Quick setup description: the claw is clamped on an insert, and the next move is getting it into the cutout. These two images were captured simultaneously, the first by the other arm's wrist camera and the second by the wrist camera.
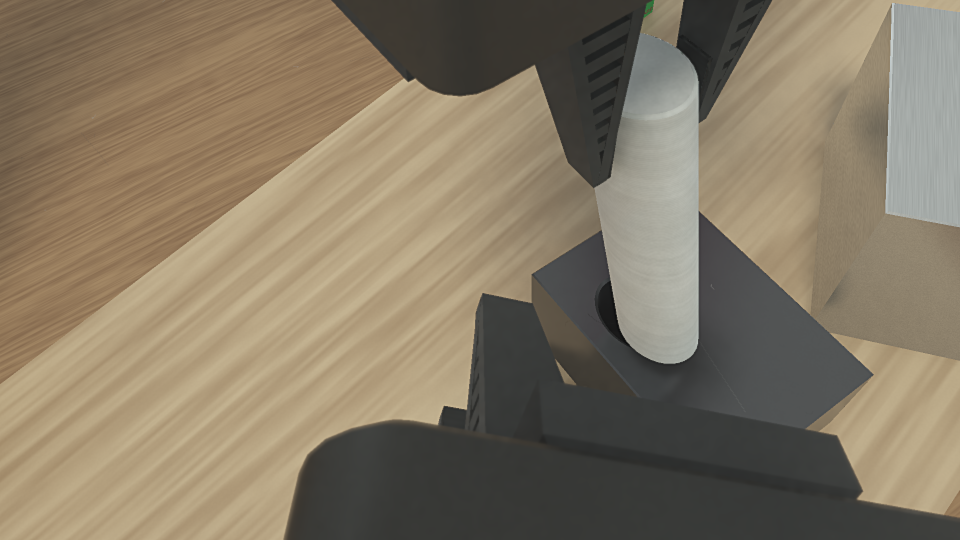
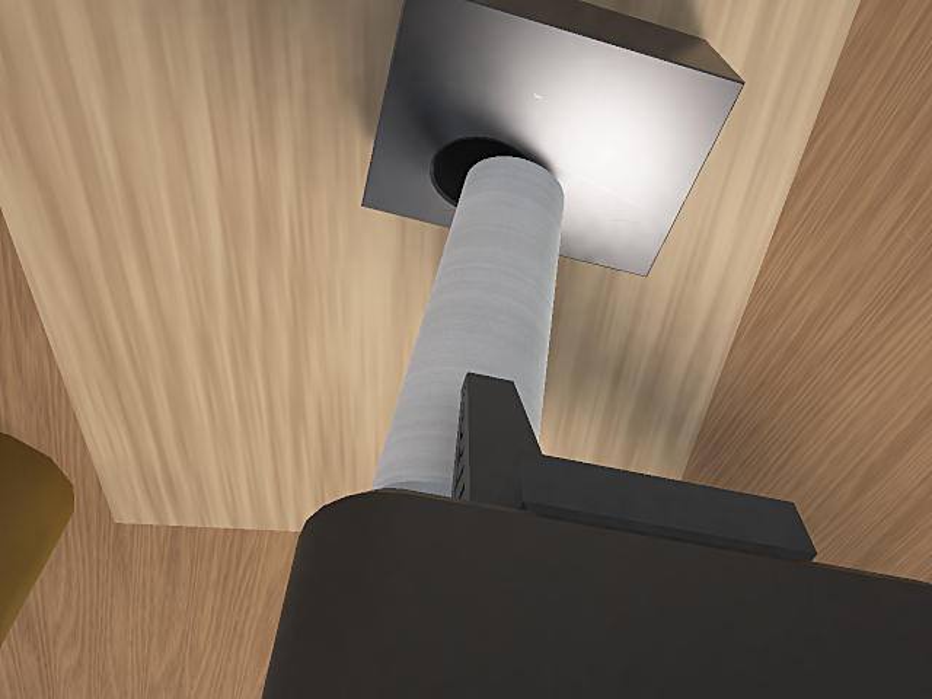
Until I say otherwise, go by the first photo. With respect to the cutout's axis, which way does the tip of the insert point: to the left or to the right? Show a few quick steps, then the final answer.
Tip at (657, 327)
50 mm back along its center line: (649, 239)
If it were straight, that would be at (683, 241)
The difference has a component of 33.2 px to the left
At about 3.86 px/mm, that's 33.2 / 3.86 = 8.6 mm
Its rear end leans asin(8.6 / 50) = 10° that way, so its tip points to the right
So: right

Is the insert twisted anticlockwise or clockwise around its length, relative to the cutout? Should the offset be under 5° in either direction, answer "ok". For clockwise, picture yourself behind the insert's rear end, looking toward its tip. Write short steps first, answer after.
Across its tip, its midline runs from (633, 346) to (680, 309)
Matched to the cutout, that would run from (633, 345) to (680, 309)
So it's rolled about 1° anticlockwise
So: ok

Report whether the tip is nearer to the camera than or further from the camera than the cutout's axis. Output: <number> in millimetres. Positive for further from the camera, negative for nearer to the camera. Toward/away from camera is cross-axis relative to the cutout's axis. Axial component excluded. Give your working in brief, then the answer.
The first photo: tip at (657, 327), cutout at (636, 312)
The second photo: tip at (515, 190), cutout at (483, 177)
Let g be the gap along the axis, d the offset away from the first photo's camera, and s the offset to the right in the first photo
s ≈ 7.7 mm
In the first photo it looks -3.3 mm out along the axis: 0.49 g + 0.87 d - 0.03 s = -3.3
In the second photo it looks 4.0 mm out along the axis: 0.42 g - 0.86 d - 0.28 s = 4.0
Solving: g = 3.5 mm, d = -5.5 mm
So: -5.5

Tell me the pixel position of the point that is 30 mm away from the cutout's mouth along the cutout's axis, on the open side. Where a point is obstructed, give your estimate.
(647, 263)

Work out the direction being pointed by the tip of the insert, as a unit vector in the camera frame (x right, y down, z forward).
[0.23, 0.53, 0.82]

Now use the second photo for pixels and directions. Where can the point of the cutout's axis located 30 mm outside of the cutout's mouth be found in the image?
(484, 227)

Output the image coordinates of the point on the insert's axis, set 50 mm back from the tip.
(492, 300)

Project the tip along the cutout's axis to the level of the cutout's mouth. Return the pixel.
(514, 185)

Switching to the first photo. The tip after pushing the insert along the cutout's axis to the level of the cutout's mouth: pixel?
(655, 332)
